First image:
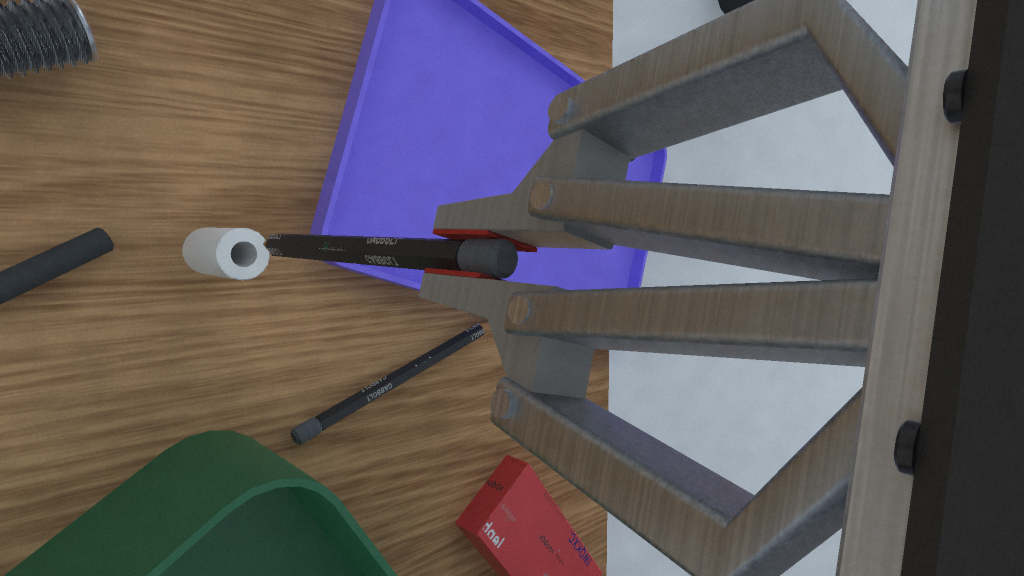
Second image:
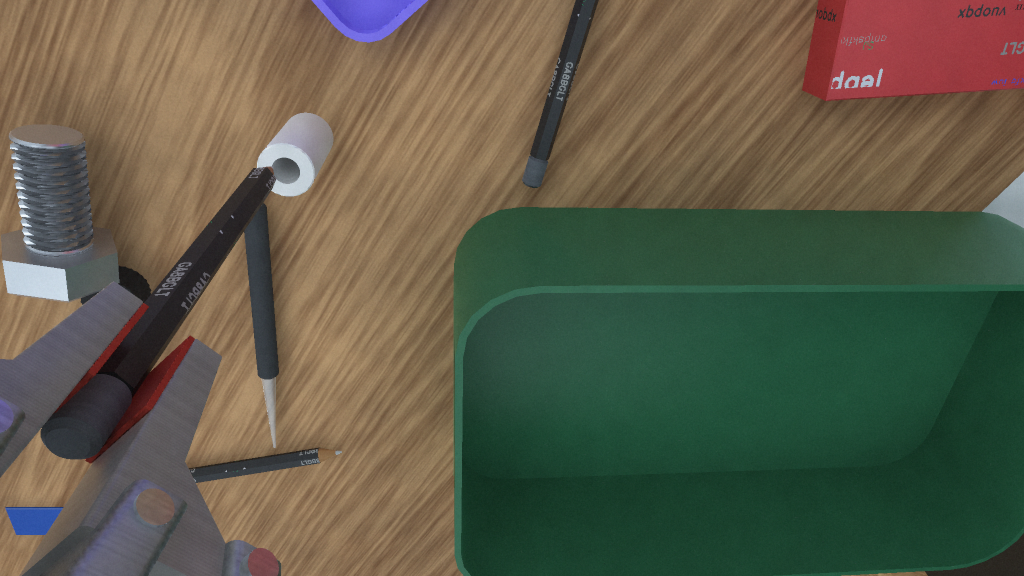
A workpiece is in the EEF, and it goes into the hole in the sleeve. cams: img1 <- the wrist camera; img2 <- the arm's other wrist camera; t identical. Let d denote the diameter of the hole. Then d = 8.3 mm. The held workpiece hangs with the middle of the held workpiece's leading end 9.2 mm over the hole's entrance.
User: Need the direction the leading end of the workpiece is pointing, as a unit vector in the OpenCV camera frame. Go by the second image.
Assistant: [-0.10, -0.48, 0.87]

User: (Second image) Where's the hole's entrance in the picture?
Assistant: [285, 170]

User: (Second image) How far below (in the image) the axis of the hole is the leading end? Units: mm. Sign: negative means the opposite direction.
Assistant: -4

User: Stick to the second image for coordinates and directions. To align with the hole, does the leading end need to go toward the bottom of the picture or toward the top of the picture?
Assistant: Down

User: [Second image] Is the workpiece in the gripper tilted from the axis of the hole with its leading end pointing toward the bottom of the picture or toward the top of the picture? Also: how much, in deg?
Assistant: 0°

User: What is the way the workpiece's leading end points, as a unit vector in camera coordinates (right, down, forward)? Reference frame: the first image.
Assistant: [-0.69, -0.07, 0.72]

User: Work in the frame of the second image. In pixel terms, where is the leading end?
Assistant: [271, 167]

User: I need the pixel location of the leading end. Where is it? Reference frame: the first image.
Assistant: [263, 243]

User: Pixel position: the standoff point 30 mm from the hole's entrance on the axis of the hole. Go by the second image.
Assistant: [259, 209]

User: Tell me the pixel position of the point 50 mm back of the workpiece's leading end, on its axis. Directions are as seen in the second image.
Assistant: [216, 242]

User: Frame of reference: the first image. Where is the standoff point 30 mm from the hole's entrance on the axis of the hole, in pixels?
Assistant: [282, 257]

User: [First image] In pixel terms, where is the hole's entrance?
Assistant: [244, 254]

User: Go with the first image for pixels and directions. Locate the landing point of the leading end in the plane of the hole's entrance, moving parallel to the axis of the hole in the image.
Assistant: [252, 243]

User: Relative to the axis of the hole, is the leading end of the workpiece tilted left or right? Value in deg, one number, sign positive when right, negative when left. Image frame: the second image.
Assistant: -1

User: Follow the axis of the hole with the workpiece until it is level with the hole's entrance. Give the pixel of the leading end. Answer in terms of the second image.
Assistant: [278, 157]

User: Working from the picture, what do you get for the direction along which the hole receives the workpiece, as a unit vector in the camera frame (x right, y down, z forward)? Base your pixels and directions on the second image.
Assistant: [-0.09, -0.49, 0.87]
